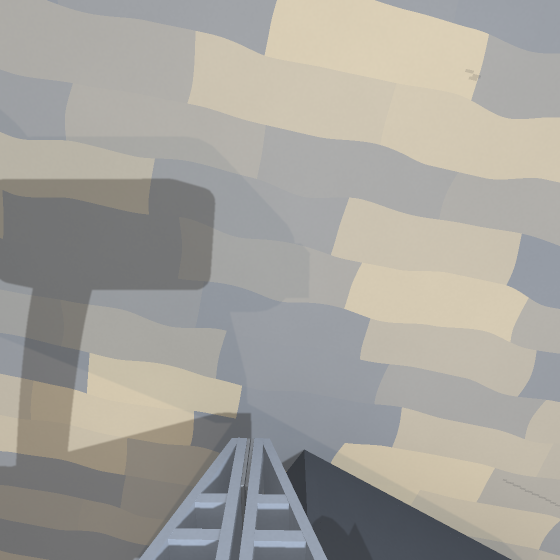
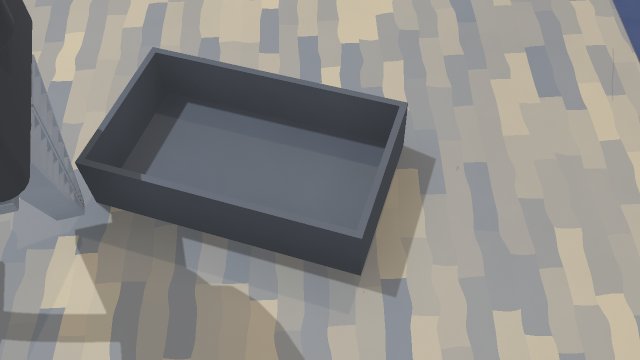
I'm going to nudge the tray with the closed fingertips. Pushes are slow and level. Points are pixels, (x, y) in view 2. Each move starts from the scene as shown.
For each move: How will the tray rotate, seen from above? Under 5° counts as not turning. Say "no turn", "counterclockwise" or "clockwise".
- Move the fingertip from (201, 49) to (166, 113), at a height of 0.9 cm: counterclockwise
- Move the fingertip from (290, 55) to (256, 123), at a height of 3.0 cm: no turn
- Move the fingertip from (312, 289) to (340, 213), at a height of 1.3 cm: counterclockwise
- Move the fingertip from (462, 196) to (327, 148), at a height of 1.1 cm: counterclockwise
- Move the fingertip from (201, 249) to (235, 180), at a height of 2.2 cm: no turn
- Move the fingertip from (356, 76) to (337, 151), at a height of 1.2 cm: clockwise
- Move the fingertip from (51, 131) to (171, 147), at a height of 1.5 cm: no turn
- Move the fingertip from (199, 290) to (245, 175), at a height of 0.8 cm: no turn
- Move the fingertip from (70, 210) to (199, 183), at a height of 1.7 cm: clockwise
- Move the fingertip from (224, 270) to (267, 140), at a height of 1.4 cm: counterclockwise
